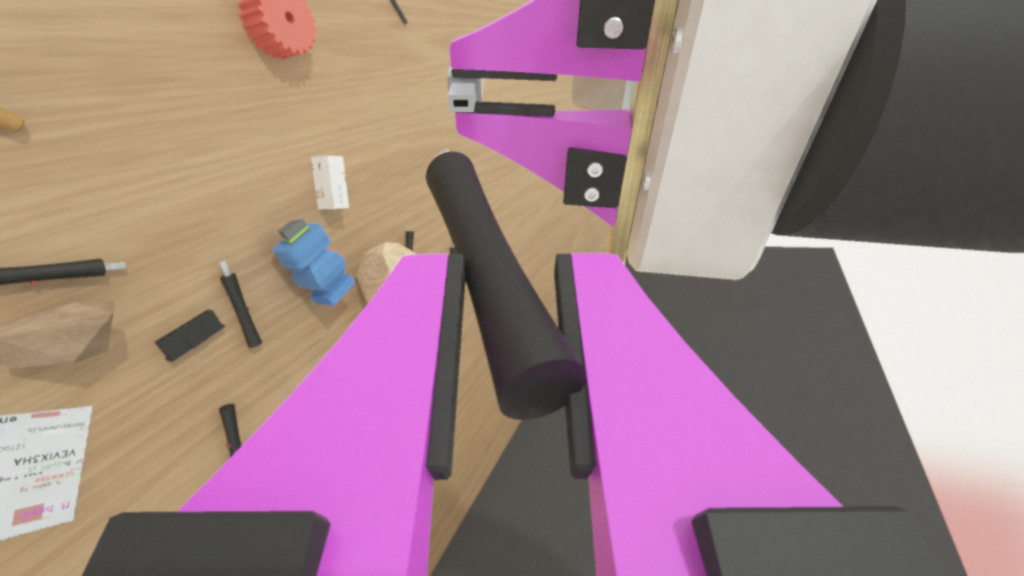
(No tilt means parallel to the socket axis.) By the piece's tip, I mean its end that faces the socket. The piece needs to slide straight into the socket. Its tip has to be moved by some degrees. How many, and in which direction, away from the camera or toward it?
6.1 degrees, toward the camera.
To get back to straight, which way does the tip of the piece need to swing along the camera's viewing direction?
Toward the camera
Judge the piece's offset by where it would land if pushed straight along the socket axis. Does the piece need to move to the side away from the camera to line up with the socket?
No
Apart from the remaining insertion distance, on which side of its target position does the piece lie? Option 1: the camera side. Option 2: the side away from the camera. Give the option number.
2
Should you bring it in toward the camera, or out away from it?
In toward the camera
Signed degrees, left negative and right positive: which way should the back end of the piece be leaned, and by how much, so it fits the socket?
-15.0°
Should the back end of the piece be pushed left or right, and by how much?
Left, 15.0°
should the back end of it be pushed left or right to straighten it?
left
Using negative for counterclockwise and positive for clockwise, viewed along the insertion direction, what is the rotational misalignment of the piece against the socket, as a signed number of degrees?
-30.4°
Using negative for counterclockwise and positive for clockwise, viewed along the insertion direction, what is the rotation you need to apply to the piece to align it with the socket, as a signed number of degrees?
+30.4°
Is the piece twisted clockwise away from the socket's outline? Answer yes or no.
No
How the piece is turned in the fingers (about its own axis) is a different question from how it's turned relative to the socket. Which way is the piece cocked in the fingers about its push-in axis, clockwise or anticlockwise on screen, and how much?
anticlockwise, 30.5°
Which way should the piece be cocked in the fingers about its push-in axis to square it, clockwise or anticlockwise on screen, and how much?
clockwise, 30.5°
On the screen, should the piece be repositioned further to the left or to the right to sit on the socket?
It should be repositioned further to the right.
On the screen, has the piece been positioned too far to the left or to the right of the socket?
It has been positioned too far to the left.
